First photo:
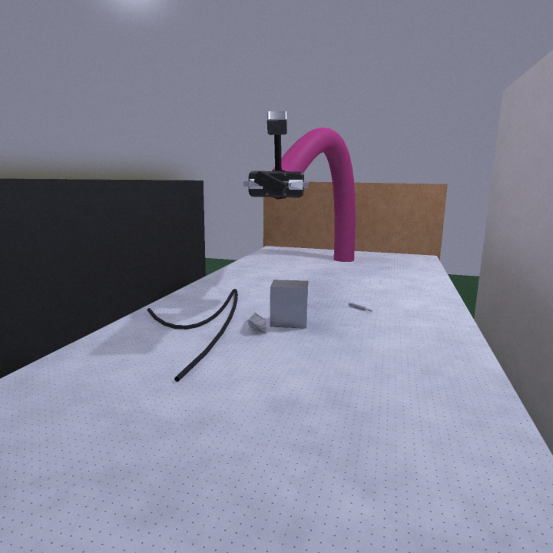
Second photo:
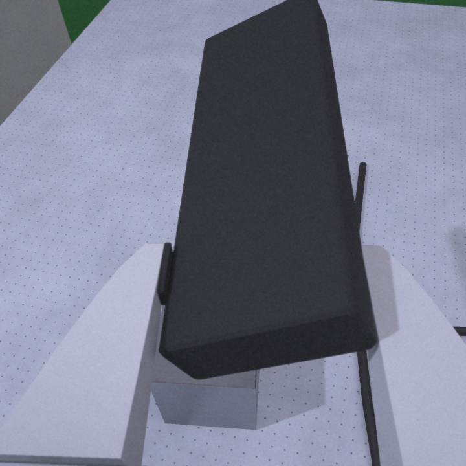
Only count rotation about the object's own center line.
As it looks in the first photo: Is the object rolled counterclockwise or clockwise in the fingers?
Clockwise

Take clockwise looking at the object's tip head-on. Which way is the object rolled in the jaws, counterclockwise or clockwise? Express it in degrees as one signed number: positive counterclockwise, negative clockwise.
-26

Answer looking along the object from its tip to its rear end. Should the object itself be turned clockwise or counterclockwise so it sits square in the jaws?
Counterclockwise

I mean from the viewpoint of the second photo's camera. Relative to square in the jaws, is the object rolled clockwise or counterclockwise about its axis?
Counterclockwise
